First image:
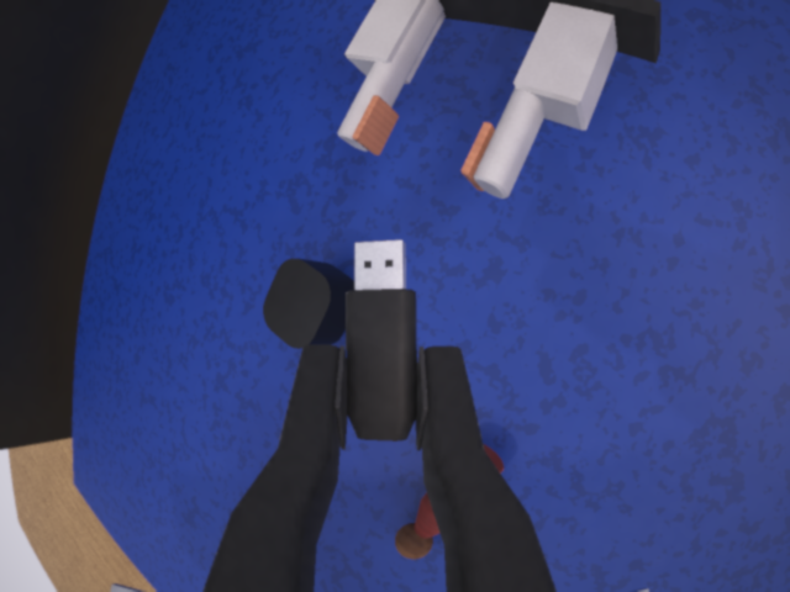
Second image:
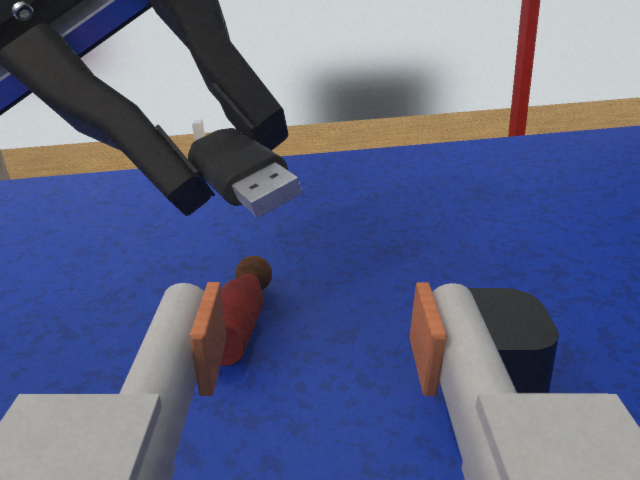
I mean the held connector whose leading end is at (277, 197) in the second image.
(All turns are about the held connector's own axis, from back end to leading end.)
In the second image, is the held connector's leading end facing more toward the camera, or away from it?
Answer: toward
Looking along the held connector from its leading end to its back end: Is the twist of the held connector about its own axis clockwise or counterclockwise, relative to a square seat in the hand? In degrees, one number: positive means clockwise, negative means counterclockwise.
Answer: +12.2
